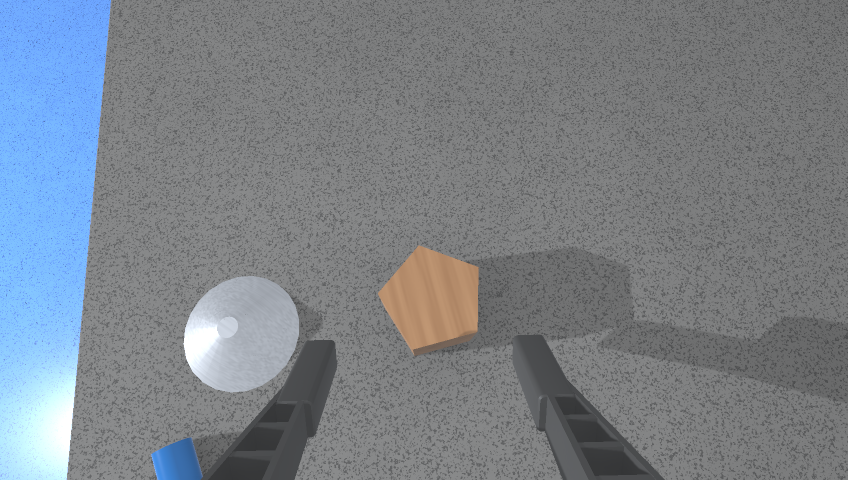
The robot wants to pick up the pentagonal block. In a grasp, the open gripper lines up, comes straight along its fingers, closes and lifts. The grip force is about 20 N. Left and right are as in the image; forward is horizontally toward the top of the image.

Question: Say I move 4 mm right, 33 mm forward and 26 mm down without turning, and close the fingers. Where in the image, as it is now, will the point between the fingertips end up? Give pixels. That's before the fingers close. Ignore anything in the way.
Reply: [432, 281]

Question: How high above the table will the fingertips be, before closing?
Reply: 33 mm

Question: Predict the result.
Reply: It's held firmly, and lifts cleanly.
